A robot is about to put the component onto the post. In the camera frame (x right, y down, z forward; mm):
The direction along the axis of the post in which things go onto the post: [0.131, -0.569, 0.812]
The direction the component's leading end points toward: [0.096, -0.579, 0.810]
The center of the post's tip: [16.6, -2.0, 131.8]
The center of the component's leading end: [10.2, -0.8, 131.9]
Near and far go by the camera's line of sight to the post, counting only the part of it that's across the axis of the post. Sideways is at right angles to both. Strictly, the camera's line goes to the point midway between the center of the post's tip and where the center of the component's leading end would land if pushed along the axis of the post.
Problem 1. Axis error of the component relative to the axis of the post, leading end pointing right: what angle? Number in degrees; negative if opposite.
-2
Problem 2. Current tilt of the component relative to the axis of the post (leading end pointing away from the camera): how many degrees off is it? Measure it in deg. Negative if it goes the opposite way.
0
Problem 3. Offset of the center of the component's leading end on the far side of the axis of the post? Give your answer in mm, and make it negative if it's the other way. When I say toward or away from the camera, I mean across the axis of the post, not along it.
1
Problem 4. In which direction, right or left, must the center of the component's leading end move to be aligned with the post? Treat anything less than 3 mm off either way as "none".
Right
